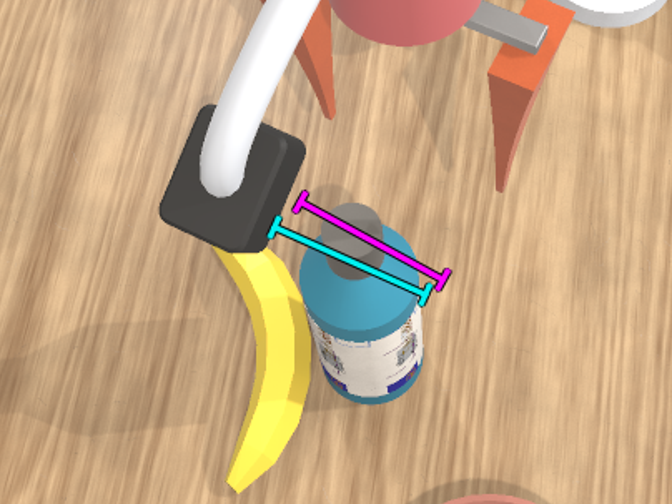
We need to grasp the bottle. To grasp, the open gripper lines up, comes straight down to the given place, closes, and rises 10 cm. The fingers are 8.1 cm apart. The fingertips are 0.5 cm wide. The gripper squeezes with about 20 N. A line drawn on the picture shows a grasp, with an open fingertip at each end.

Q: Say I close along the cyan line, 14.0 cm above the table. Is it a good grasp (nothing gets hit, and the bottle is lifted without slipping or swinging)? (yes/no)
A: yes
